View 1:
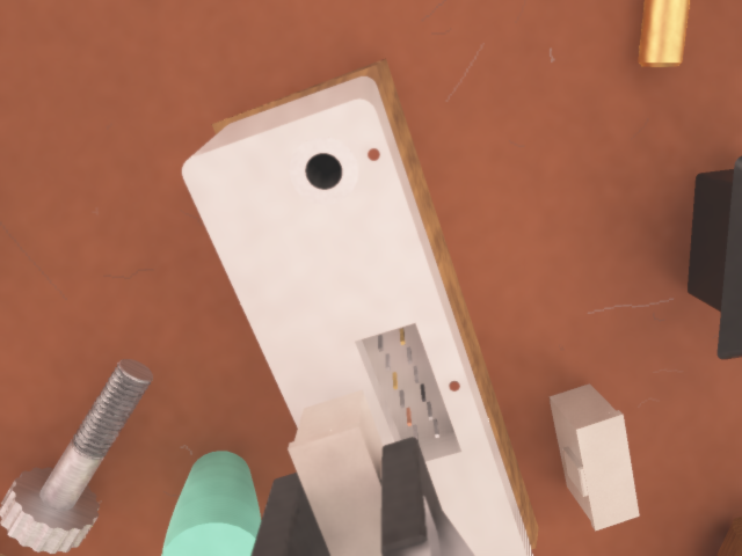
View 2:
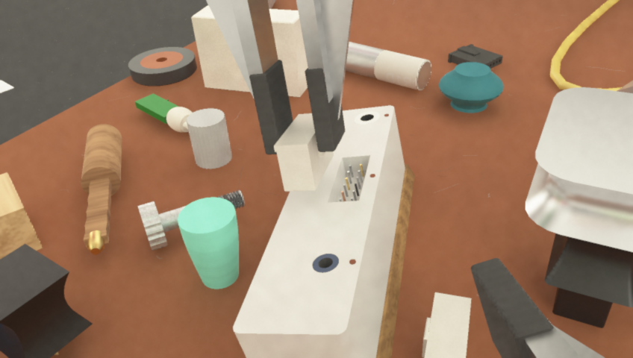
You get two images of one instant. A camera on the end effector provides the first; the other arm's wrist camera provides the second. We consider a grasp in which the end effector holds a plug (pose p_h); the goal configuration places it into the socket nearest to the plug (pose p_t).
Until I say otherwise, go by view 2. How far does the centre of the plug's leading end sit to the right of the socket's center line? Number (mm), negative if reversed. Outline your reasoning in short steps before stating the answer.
Leading end at [310, 172], socket at [350, 177]
Gap along the axis ≈ 7.6 mm
Pushed straight in, it lands at [315, 190]
Its miss has a component of 36.3 px left
Scale that way ≈ 2.74 px/mm
Offset = 36.3 / 2.74 = 13.2 mm
=> -13.2
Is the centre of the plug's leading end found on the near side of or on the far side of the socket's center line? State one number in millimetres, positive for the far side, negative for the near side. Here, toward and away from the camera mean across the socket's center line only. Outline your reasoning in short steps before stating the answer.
View 2: leading end at [310, 172], socket at [350, 177]
View 1: leading end at [359, 468], socket at [410, 398]
Let g be the gap along the axis, d the offset away from view 2's camera, and s the offset to the right in view 2
s ≈ -13.2 mm
In view 2 it looks 5.0 mm out along the axis: 0.84 g + 0.54 d + 0.02 s = 5.0
In view 1 it looks 11.7 mm out along the axis: 0.53 g - 0.7 d - 0.47 s = 11.7
Solving: g = 7.6 mm, d = -2.1 mm
=> -2.1
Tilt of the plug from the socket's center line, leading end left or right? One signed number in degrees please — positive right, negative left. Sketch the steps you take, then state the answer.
Leading end at [310, 172]
10 mm back along its center line: [306, 147]
If it were straight, that would be at [303, 149]
The difference has a component of 2.7 px right
At about 2.88 px/mm, that's 2.7 / 2.88 = 0.9 mm
Its rear end leans asin(0.9 / 10) = 5° that way, so its leading end points left
=> -5
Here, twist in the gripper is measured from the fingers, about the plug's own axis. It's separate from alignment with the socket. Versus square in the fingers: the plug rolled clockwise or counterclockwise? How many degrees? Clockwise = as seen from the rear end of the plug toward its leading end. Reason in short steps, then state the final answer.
Across its leading end, its midline runs from [296, 173] to [325, 172]
Square in the fingers, that would run from [296, 173] to [325, 172]
So it's rolled about 0°
=> 0 degrees
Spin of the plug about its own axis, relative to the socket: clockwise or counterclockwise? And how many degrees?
0 degrees
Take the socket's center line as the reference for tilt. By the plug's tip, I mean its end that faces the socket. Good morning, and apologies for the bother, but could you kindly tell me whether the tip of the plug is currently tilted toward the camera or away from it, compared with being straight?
Toward
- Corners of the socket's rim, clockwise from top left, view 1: [354, 341], [415, 322], [461, 451], [404, 467]
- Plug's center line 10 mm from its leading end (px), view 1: [357, 497]
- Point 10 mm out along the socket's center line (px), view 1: [412, 429]
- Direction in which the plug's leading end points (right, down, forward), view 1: [0.02, -0.23, 0.97]
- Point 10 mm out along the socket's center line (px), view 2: [344, 154]
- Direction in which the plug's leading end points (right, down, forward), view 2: [0.15, 0.89, 0.42]
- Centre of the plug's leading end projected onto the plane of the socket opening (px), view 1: [360, 442]
